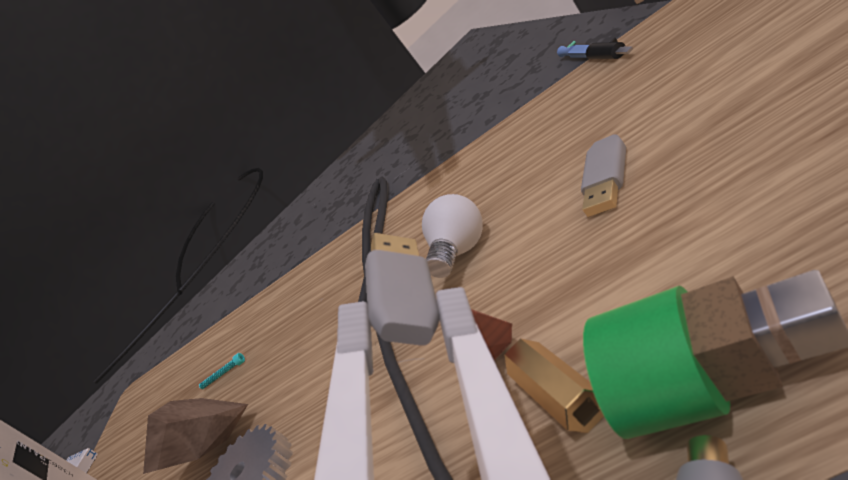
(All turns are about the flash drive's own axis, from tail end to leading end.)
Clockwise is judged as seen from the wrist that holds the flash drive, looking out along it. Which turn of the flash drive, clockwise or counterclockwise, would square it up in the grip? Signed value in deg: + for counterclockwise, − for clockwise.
19

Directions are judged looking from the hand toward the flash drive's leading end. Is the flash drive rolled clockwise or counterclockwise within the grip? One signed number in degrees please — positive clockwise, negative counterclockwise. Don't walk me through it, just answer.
19

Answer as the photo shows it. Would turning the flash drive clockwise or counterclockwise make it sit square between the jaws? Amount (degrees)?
Counterclockwise, 19°

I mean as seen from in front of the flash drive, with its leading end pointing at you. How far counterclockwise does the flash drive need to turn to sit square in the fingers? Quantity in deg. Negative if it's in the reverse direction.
-19

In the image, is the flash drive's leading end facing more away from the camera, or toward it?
Away
